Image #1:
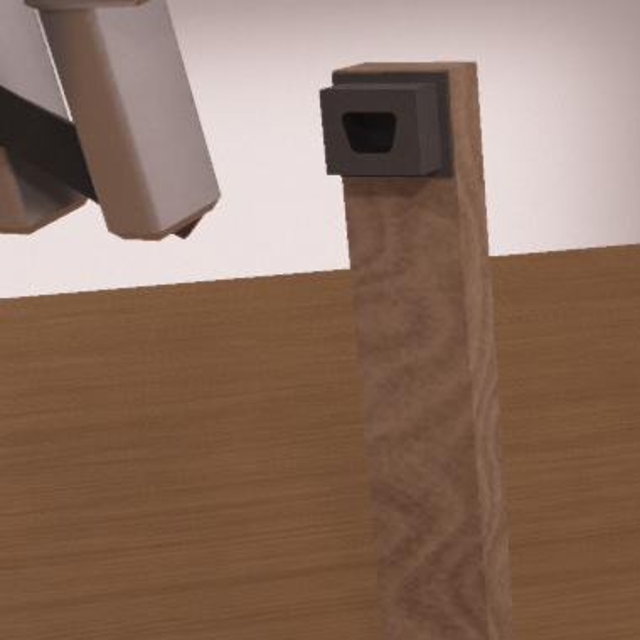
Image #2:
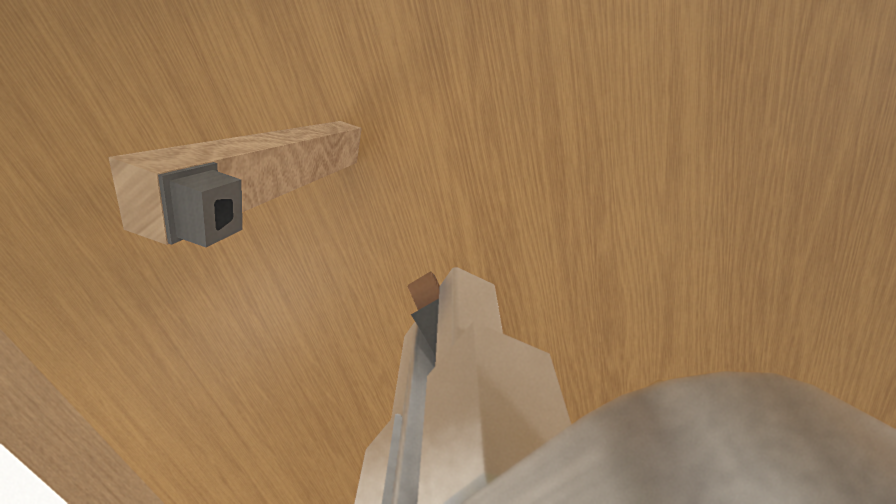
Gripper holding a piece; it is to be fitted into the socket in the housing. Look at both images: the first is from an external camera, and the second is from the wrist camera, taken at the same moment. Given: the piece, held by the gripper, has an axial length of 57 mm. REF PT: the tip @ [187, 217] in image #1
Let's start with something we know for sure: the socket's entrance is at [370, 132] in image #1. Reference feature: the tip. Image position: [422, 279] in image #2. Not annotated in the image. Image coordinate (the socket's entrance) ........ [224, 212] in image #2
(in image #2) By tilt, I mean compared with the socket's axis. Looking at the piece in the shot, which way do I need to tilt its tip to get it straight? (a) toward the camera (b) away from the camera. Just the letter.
a
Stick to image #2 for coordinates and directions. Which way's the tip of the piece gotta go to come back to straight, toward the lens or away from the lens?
Toward
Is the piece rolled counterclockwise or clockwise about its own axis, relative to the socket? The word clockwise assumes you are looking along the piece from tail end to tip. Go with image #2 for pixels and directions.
Clockwise
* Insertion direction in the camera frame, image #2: [-0.95, -0.32, 0.04]
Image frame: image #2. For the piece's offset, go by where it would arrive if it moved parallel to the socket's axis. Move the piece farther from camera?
No
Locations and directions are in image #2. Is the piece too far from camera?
Yes
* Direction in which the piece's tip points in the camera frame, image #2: [-0.42, -0.85, 0.32]
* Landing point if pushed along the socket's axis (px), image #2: [233, 213]
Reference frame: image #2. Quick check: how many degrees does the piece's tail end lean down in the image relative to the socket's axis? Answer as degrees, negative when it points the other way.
43.8
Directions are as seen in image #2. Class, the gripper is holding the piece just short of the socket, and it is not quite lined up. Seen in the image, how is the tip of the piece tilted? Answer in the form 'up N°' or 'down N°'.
up 43.8°
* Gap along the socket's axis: 7.1 cm
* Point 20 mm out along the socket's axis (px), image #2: [278, 231]
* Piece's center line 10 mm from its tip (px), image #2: [434, 305]
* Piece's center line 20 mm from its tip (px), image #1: [79, 158]
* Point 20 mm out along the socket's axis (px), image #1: [327, 147]
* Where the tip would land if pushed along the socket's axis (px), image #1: [363, 153]
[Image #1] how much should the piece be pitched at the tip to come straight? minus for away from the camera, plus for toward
-21.5°
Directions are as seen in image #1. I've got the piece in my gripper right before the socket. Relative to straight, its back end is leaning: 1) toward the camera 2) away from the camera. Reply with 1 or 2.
2
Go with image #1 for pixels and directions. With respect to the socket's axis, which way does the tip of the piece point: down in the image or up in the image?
Down
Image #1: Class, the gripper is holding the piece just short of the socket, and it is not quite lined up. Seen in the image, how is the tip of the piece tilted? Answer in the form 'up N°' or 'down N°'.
down 42.2°
